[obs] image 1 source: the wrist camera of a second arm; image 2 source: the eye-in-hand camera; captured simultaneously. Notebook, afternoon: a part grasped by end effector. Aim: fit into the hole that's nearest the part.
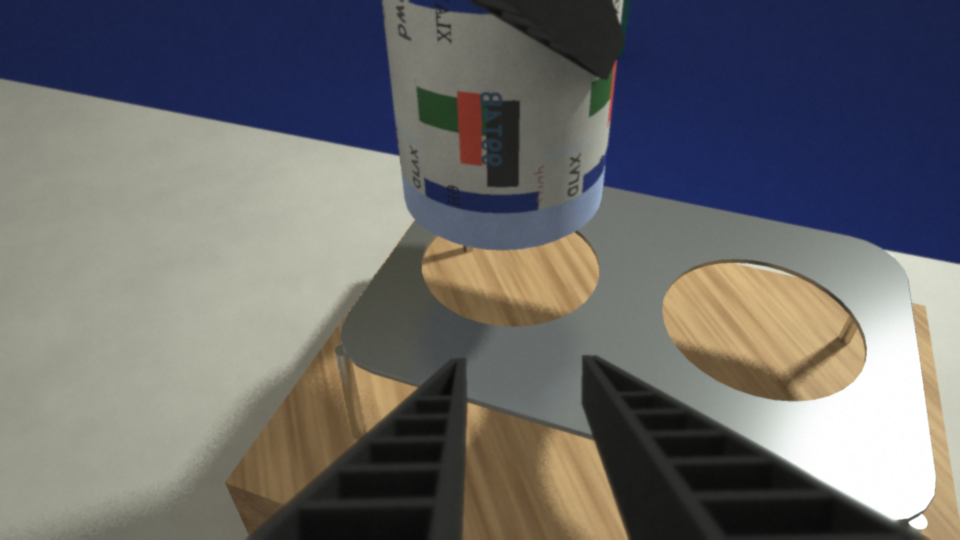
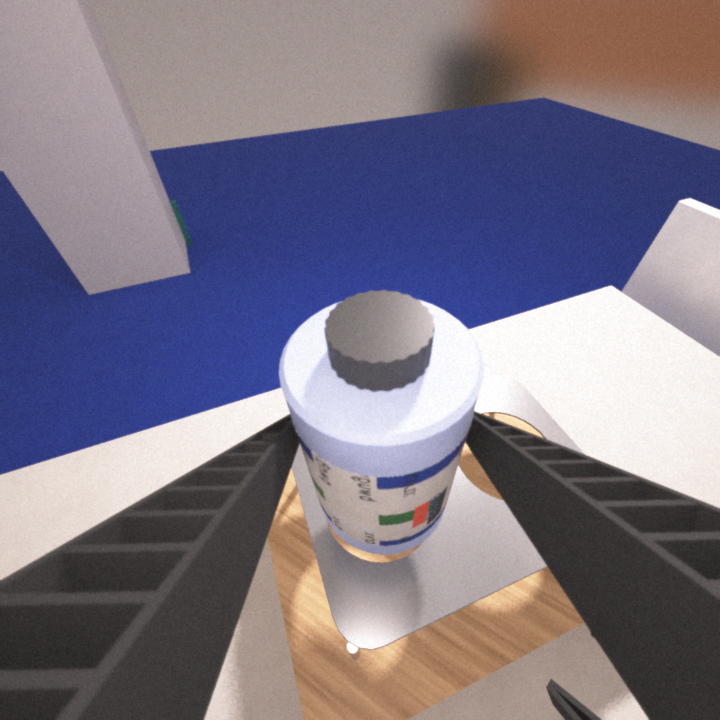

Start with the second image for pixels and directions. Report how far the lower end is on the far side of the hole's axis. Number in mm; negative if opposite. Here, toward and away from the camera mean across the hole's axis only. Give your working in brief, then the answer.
The second image: lower end at (382, 487), hole at (379, 501)
The first image: lower end at (502, 194), hole at (510, 262)
Let g be the gap along the axis, d the offset away from the second image's camera, and s the offset to the right in the second image
s ≈ 1.2 mm
In the second image it looks 6.8 mm out along the axis: 0.37 g + 0.93 d - 0.01 s = 6.8
In the first image it looks 22.2 mm out along the axis: 0.75 g + 0.47 d - 0.46 s = 22.2
Solving: g = 34.3 mm, d = -6.3 mm
=> -6.3

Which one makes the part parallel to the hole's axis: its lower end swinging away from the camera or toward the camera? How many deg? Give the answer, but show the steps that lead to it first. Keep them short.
If it were straight, the part would be seen about 24° from end-on
It's seen about 24° from end-on
Its tail end leans 24 - 24 = 0°
=> 0 degrees

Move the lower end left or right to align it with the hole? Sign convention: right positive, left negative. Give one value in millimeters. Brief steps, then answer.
Lower end at (382, 487), hole at (379, 501)
Gap along the axis ≈ 34.1 mm
Pushed straight in, it lands at (380, 512)
Its miss has a component of 2.1 px right
Scale that way ≈ 1.71 px/mm
Offset = 2.1 / 1.71 = 1.2 mm
=> -1.2
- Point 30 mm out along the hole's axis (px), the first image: (513, 195)
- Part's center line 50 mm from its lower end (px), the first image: (502, 44)
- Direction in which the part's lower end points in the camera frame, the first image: [0.02, 0.77, 0.64]
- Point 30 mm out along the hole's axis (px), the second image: (380, 479)
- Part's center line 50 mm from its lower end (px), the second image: (381, 434)
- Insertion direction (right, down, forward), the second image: [0.02, 0.68, 0.74]
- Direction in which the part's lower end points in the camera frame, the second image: [0.06, 0.68, 0.73]
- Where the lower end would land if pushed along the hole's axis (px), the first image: (500, 271)

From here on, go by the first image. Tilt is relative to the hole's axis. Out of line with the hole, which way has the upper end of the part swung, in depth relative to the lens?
Away from the lens
